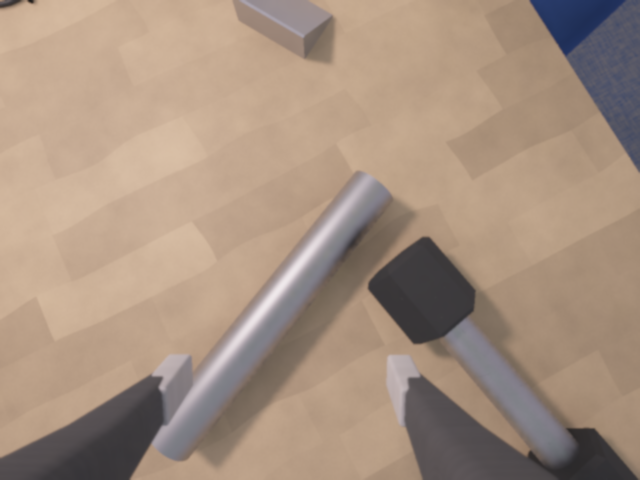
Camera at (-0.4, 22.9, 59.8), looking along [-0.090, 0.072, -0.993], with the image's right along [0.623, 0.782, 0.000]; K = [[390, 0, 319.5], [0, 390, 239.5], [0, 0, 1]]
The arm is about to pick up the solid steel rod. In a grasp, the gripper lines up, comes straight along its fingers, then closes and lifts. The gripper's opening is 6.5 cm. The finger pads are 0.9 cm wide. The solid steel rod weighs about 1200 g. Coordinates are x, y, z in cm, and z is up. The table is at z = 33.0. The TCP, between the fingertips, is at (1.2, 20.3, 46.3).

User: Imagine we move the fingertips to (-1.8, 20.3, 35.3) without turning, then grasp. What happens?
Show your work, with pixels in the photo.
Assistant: Open fingertips: (220, 293) and (325, 293)
Their height above the table: 2.3 cm
Way in: clear.
The fingers overlap it by 1.0 cm from their tips.
They meet a corner or a slope.
That's too steep for friction to hold.
Answer: It slips out of the fingers as they lift.

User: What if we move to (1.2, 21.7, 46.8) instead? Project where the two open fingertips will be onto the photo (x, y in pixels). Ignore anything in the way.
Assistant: (221, 345) and (421, 345)

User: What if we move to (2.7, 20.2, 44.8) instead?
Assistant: (227, 396) and (403, 397)

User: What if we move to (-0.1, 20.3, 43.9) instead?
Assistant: (192, 330) and (355, 330)

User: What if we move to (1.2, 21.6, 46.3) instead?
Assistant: (224, 345) and (416, 346)
